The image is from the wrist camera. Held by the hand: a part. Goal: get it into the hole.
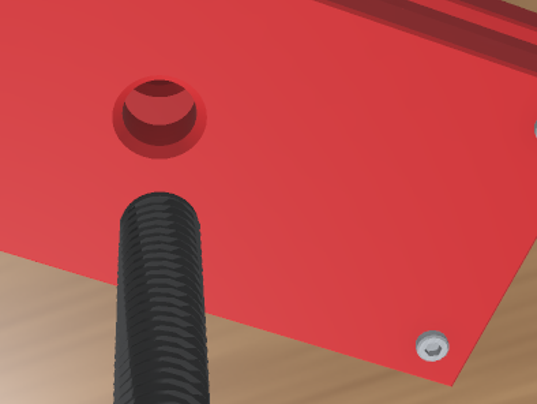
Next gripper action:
It's lined up and straight, so slide it straight in.

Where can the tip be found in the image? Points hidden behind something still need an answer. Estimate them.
(159, 224)

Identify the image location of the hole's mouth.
(159, 117)

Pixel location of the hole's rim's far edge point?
(159, 150)

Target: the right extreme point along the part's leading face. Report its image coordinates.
(198, 223)

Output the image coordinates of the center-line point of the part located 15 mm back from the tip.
(160, 315)

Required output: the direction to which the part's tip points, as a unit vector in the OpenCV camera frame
[-0.01, -0.43, 0.90]

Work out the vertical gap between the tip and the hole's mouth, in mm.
22.7 mm

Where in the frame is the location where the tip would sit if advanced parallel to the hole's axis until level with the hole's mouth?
(159, 116)

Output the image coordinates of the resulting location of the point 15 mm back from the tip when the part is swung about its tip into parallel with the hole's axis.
(159, 315)

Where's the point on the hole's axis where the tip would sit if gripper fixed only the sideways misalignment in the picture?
(159, 225)
